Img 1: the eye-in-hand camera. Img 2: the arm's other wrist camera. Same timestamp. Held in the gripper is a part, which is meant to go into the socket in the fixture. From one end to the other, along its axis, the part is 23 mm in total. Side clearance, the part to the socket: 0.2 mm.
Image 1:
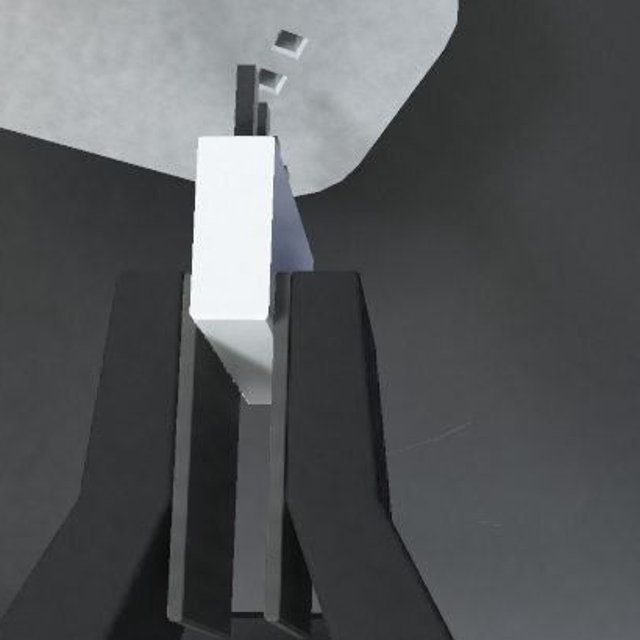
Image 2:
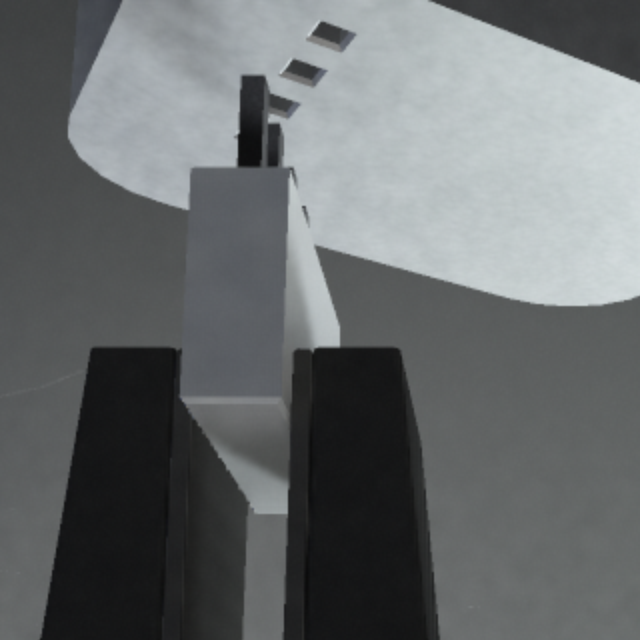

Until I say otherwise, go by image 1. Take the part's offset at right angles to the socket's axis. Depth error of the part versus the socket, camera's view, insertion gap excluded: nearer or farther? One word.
nearer
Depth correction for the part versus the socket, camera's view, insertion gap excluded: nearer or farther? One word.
farther
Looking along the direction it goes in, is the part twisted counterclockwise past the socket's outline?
Yes.
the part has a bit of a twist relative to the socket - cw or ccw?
ccw
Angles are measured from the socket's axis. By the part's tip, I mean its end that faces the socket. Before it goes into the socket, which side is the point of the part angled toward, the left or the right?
It's angled toward the right.
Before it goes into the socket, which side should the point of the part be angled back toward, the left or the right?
It should be angled back toward the left.
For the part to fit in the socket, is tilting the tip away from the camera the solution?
Yes
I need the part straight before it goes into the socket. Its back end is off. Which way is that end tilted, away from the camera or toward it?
Away from the camera.
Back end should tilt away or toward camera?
toward
